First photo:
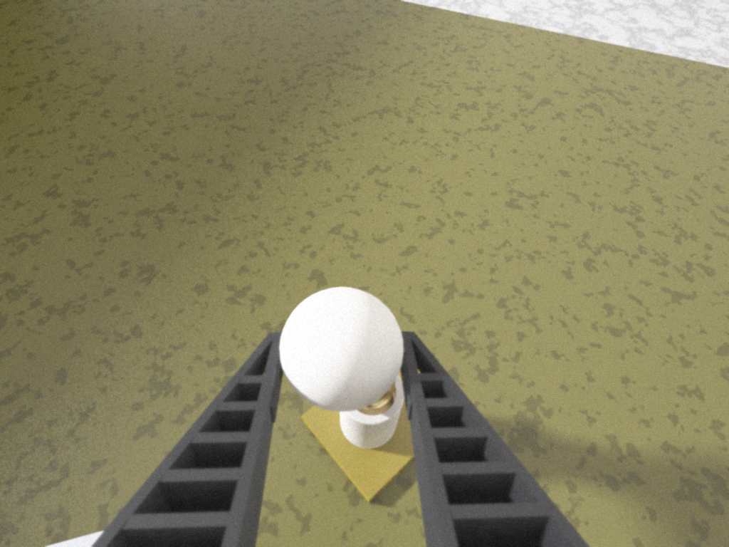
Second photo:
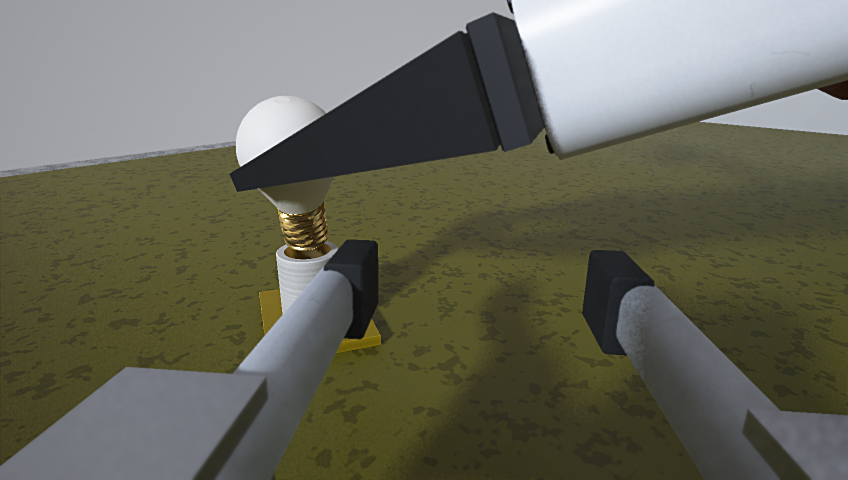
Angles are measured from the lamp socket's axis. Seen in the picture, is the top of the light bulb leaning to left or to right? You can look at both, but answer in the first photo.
left
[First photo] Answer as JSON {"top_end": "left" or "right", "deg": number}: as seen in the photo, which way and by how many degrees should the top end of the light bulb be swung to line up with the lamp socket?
{"top_end": "right", "deg": 15}
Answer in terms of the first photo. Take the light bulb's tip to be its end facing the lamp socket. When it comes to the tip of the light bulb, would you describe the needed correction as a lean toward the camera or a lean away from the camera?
Toward
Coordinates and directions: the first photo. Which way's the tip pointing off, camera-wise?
Away from the camera.
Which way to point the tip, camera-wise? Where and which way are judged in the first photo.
Toward the camera.
